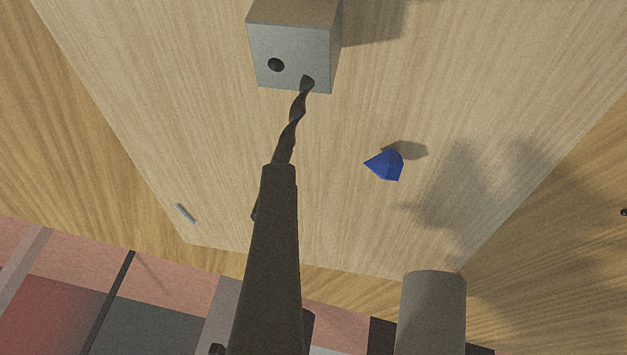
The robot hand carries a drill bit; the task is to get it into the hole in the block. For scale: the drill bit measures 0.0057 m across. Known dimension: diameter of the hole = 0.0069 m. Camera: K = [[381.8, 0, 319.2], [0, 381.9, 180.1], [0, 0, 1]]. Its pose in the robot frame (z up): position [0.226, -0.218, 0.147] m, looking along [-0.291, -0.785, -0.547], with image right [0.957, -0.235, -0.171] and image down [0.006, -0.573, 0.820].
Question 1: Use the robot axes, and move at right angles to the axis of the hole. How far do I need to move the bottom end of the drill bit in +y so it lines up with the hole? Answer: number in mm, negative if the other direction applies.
0.4
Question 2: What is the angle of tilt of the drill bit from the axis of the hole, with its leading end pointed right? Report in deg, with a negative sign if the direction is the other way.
2.8
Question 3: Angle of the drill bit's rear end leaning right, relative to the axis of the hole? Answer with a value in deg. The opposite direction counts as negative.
-2.8
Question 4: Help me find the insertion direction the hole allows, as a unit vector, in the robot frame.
[0.00, 0.00, -1.00]
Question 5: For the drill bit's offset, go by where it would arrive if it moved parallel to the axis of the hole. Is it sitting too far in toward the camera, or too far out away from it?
Too far in toward the camera
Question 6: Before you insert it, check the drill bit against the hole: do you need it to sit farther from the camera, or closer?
Farther
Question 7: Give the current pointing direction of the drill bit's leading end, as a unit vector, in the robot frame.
[0.05, -0.01, -1.00]
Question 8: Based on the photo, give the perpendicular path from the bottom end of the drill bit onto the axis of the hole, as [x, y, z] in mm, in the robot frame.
[-15.5, 0.4, 0.0]
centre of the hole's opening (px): (276, 65)
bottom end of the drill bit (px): (309, 79)
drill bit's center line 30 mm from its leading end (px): (287, 140)
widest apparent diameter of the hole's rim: 18 px
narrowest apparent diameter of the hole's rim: 13 px
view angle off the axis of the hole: 42.5°
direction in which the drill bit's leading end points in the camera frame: [0.22, -0.81, 0.54]
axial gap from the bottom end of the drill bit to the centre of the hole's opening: 9.5 mm
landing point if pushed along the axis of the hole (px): (313, 62)
